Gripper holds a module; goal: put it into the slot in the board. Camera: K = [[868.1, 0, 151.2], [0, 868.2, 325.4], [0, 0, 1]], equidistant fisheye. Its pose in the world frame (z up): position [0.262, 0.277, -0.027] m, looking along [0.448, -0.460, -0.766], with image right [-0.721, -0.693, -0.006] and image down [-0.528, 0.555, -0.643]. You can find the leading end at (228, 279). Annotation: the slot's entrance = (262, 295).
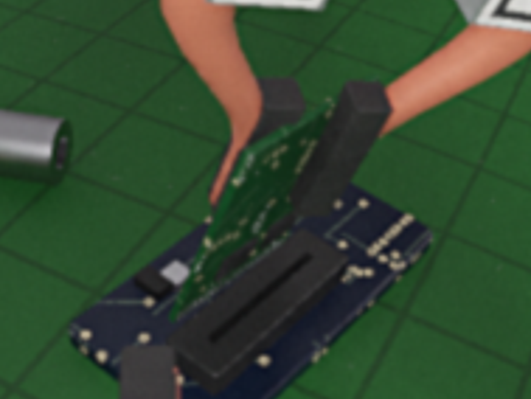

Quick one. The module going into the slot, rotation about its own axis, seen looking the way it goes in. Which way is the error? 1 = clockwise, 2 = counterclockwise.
1
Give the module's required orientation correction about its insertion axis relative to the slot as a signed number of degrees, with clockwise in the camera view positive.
-3°
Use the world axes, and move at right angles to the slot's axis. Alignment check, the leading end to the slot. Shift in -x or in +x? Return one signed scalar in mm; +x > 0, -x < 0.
-6.7
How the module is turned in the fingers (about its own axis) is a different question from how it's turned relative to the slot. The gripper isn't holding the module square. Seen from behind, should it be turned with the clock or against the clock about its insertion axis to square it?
It should be turned with the clock.
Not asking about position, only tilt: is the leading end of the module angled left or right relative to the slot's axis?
left
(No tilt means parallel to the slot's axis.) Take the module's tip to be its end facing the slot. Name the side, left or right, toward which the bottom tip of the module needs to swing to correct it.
right
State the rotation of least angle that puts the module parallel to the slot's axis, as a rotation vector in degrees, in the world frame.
[1, 17, 0]
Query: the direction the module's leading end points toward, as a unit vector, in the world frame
[0.29, -0.01, -0.96]
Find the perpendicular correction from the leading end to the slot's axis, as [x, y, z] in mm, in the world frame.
[-6.7, -4.6, 0.0]
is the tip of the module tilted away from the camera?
yes
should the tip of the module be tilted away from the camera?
no
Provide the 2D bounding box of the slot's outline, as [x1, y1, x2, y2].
[205, 251, 314, 343]
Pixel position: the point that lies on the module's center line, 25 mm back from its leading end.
(261, 215)
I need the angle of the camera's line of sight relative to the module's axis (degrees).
35
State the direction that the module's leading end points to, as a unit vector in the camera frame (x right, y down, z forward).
[-0.19, 0.46, 0.87]
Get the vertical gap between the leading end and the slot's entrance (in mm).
3.8
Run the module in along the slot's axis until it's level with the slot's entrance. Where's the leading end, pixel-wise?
(227, 291)
